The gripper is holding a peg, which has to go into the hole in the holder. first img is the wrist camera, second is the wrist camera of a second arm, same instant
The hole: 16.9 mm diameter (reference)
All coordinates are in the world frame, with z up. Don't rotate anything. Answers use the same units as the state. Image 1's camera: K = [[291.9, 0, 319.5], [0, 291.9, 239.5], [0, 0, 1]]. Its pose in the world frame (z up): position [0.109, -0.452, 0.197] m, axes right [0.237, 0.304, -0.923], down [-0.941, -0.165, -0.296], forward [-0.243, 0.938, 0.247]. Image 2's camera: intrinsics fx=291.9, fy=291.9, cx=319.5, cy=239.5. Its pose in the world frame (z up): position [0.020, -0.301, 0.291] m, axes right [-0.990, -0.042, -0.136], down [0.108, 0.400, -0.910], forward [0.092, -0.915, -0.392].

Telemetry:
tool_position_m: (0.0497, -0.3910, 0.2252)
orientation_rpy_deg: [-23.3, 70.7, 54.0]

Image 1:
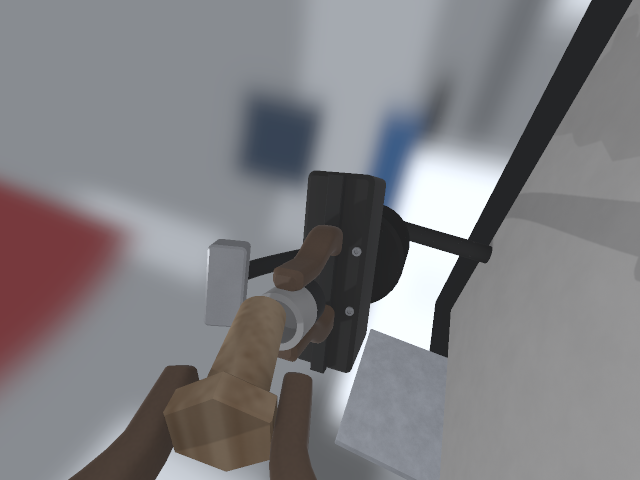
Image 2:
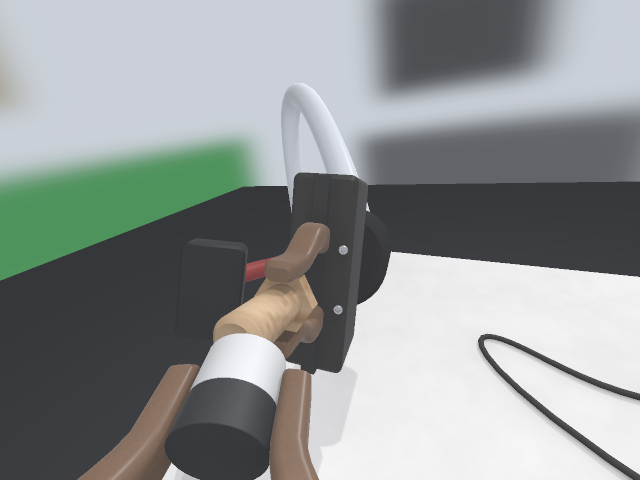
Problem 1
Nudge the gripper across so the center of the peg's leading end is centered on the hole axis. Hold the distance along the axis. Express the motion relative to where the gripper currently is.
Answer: (-0.0043, -0.0001, -0.0038)
